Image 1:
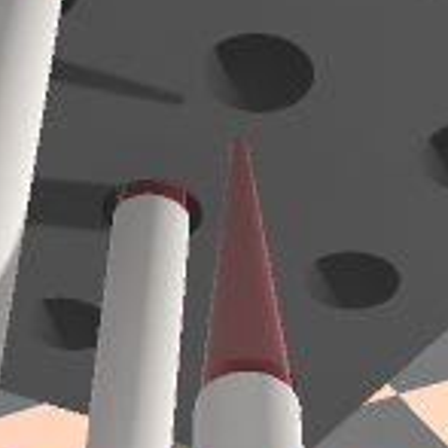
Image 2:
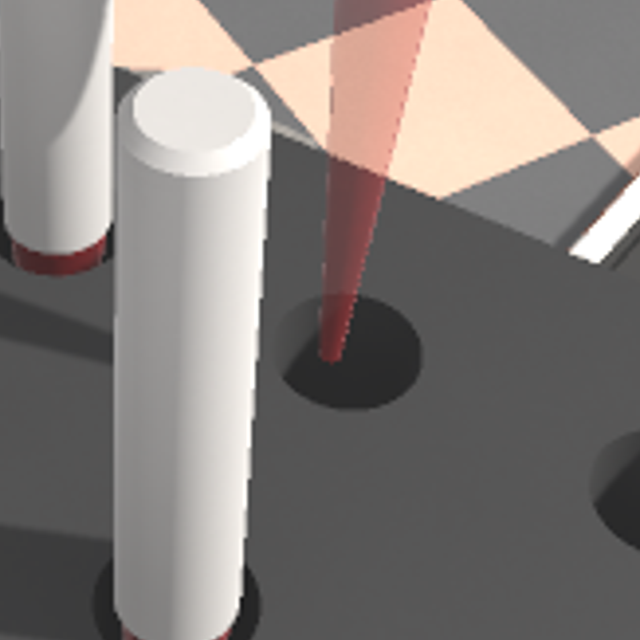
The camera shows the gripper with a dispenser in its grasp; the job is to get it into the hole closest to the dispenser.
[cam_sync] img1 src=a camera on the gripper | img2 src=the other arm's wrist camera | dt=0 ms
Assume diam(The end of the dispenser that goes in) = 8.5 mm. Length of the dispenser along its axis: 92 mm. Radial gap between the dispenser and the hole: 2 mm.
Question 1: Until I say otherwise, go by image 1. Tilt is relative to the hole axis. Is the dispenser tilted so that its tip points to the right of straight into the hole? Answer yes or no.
no
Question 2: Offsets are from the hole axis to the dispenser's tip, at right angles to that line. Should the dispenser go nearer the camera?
Yes
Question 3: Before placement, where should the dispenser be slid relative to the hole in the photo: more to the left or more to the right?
It should be slid more to the right.
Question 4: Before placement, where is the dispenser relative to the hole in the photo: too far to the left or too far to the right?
It's too far to the left.
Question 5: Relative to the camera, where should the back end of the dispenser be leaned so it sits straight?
Away from the camera
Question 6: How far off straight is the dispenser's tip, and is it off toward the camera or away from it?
14°, away from the camera
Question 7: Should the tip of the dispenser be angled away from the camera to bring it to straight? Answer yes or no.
no
